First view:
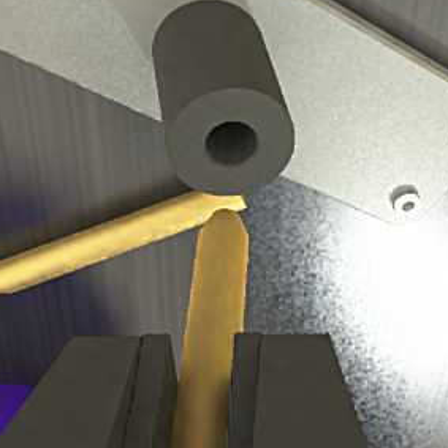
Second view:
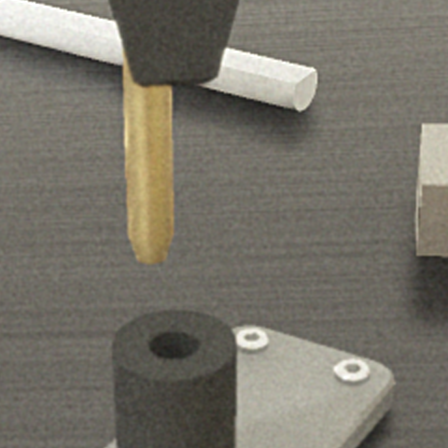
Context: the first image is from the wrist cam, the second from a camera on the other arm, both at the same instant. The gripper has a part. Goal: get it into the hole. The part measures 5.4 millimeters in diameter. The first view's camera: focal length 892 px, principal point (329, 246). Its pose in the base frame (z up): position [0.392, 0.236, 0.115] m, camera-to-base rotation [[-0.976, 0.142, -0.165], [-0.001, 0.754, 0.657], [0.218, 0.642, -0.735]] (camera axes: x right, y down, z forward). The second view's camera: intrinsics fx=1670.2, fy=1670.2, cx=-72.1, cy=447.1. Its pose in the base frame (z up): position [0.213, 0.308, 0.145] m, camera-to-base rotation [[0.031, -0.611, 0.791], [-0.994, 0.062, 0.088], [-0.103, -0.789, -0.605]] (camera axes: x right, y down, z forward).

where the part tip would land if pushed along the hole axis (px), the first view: (213, 163)
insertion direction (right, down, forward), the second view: [0.10, 0.79, 0.61]
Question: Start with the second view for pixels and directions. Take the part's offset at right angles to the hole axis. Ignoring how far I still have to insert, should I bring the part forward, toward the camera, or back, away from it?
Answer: I should bring it forward.
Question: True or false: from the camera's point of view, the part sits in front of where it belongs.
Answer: False
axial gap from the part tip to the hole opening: 11 mm
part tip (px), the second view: (151, 259)
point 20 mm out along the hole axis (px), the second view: (171, 200)
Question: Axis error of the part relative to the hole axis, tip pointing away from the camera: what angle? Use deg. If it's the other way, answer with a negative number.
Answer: -11.2
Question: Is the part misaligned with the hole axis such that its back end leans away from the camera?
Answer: yes
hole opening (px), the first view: (231, 144)
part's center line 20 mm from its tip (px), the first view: (211, 354)
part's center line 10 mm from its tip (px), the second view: (149, 178)
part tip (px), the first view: (225, 220)
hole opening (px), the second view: (174, 343)
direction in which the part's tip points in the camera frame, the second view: [0.08, 0.89, 0.44]
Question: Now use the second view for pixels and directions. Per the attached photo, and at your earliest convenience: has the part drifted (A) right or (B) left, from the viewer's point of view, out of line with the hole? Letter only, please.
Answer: B
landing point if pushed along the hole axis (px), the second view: (153, 334)
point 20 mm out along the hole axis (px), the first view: (259, 255)
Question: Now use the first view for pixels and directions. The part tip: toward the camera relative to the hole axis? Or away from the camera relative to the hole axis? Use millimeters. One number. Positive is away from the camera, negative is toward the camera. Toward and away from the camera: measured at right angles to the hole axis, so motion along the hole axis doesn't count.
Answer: 2
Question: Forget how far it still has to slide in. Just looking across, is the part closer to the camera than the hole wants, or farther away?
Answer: farther away
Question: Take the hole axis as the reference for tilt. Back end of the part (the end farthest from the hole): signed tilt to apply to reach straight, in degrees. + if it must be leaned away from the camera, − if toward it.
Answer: 1.9°
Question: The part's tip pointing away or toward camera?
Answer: away
